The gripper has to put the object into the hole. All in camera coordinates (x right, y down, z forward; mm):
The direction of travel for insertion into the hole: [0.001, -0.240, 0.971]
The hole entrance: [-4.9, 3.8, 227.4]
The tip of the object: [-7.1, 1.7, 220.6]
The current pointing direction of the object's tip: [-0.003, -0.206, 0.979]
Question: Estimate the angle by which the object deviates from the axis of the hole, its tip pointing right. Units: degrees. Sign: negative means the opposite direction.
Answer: 0
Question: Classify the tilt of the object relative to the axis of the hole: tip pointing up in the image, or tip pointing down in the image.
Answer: down
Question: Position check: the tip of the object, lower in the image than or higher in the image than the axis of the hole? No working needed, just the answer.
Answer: higher
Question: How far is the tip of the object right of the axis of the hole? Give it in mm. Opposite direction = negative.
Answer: -2
